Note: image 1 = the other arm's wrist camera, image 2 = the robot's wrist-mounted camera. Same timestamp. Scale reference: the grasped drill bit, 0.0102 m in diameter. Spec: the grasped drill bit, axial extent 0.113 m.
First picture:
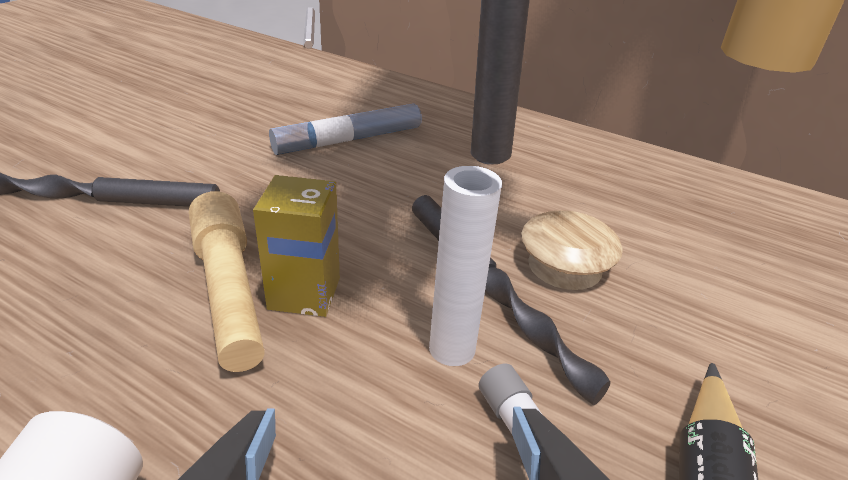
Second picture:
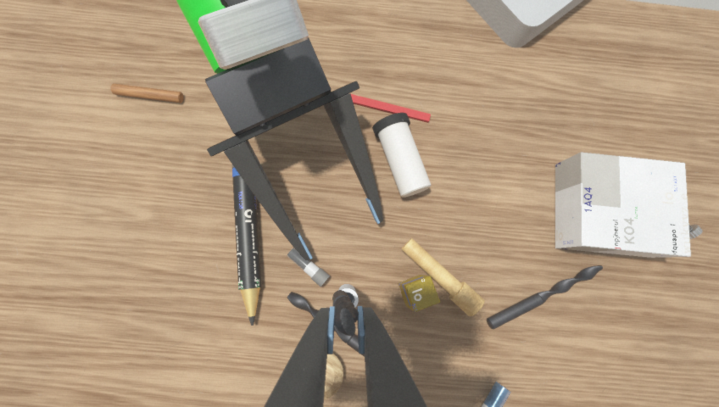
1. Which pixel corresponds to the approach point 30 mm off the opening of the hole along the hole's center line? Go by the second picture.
(347, 304)

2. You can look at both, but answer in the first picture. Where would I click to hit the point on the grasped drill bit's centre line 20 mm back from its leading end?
(497, 79)

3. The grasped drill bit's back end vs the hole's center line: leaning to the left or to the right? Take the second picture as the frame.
right

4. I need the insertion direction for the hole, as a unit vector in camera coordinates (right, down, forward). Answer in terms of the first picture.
[-0.06, 0.80, 0.60]

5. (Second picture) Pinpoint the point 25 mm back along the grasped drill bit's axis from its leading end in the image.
(341, 301)

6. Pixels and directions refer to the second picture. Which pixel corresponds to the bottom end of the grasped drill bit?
(340, 297)

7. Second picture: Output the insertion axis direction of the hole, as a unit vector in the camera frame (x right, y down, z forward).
[-0.05, 0.17, 0.98]

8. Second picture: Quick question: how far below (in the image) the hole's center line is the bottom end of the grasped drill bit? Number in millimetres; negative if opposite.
-2.2

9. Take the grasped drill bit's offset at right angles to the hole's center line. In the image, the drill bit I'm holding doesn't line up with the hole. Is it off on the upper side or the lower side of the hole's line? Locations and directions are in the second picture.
upper

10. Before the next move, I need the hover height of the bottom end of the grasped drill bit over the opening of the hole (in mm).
9.4

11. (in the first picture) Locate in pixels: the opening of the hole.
(473, 180)

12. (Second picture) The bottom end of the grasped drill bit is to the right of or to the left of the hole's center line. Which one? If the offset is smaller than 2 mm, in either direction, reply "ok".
left

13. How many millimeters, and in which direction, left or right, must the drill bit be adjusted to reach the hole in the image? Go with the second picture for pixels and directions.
4.6 mm, right

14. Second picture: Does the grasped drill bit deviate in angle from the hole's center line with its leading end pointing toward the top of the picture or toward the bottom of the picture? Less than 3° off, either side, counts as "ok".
ok

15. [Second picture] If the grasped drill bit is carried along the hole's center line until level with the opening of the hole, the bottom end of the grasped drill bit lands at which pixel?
(340, 296)

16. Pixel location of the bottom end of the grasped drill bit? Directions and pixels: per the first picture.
(490, 156)

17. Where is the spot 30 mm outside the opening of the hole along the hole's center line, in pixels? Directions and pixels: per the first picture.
(486, 70)

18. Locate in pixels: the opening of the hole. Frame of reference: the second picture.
(347, 299)

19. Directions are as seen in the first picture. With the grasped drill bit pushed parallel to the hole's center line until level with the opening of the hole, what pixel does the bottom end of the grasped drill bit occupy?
(486, 188)

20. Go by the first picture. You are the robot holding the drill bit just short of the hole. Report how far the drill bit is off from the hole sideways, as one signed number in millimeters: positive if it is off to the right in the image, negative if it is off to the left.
+3.7 mm
